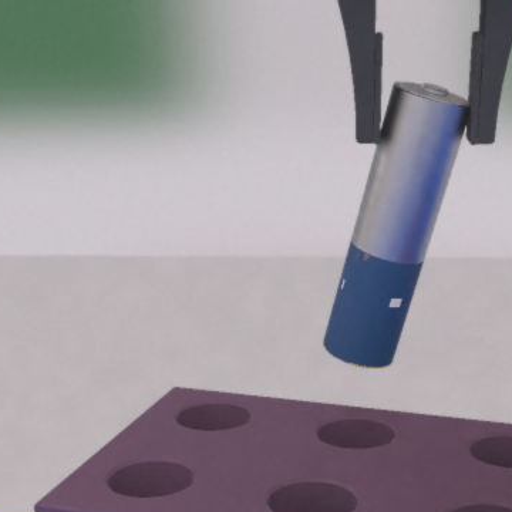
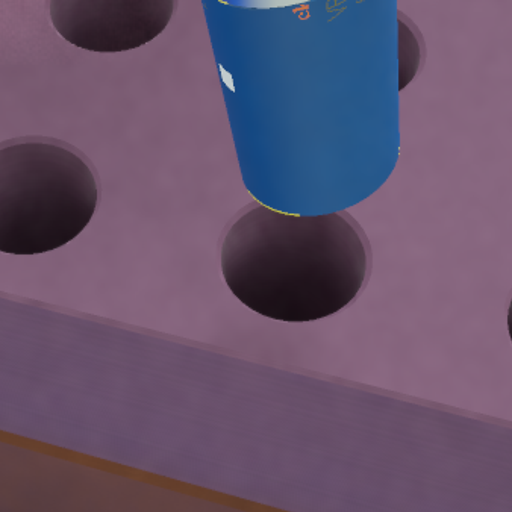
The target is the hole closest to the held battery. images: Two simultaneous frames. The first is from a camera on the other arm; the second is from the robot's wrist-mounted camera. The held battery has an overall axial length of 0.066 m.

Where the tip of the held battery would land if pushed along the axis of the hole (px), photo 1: (356, 430)
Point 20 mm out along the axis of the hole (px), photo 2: (316, 159)
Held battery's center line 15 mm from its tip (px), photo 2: (305, 53)
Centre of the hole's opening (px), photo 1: (356, 431)
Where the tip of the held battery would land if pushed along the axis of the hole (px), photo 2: (293, 261)
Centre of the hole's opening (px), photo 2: (293, 256)
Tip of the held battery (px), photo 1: (357, 352)
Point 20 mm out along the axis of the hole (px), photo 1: (357, 358)
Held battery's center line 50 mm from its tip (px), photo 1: (414, 158)
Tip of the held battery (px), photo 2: (318, 157)
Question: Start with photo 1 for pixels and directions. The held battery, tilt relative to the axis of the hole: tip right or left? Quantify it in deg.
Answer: Left, 14 degrees
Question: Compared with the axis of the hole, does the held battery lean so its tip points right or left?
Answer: Left
